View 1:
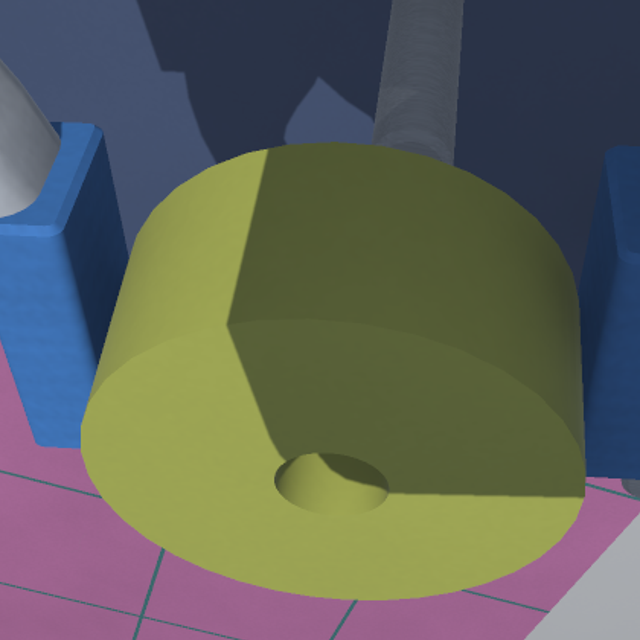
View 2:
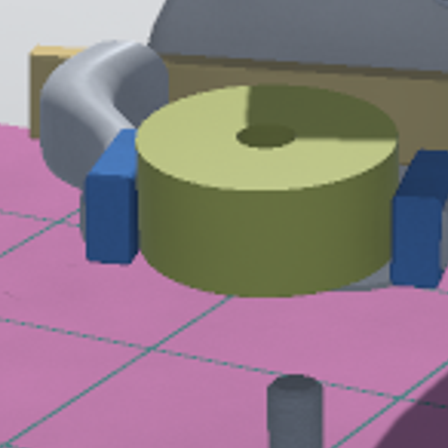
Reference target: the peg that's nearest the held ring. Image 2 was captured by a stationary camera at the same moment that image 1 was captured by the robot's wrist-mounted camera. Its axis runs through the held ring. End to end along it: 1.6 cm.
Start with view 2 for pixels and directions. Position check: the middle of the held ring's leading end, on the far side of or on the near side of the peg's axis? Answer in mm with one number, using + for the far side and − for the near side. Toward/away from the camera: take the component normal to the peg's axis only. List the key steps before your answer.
View 2: leading end at (269, 241), peg at (295, 382)
View 1: leading end at (351, 318), peg at (410, 170)
Let g be the gap along the axis, d the offset away from view 2's camera, and s the offset to the right in view 2
s ≈ -3.3 mm
In view 2 it looks 19.4 mm out along the axis: 0.93 g + 0.38 d = 19.4
In view 1 it looks 12.0 mm out along the axis: 0.59 g - 0.79 d - 0.19 s = 12.0
Solving: g = 20.5 mm, d = 0.9 mm
=> 0.9
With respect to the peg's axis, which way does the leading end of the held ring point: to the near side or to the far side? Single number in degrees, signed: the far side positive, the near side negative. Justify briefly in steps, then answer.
If it were straight, the held ring would be seen about 70° from end-on
It's seen about 65° from end-on
Its tail end leans 70 - 65 = 5° to the near side, so its leading end points to the far side
=> 5
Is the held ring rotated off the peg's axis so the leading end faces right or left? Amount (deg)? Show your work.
Leading end at (269, 241)
10 mm back along its center line: (267, 176)
If it were straight, that would be at (268, 173)
The difference has a component of 0.7 px left
At about 7.25 px/mm, that's 0.7 / 7.25 = 0.1 mm
Its tail end leans asin(0.1 / 10) = 1° that way, so its leading end points right
=> 1 deg right
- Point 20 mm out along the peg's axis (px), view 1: (394, 318)
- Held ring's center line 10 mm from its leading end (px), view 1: (339, 418)
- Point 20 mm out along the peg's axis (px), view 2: (293, 248)
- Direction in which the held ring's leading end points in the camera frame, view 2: [0.04, 0.94, 0.35]
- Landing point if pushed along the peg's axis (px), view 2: (271, 380)
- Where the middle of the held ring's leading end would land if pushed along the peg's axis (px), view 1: (373, 166)
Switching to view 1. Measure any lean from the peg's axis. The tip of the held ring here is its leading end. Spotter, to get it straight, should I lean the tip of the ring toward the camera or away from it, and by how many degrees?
Away from the camera, 5°
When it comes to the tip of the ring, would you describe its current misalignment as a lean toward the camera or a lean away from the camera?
Toward
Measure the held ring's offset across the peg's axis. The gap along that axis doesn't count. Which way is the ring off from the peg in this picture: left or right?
left
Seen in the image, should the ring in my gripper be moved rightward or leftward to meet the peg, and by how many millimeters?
Rightward, 3.5 mm
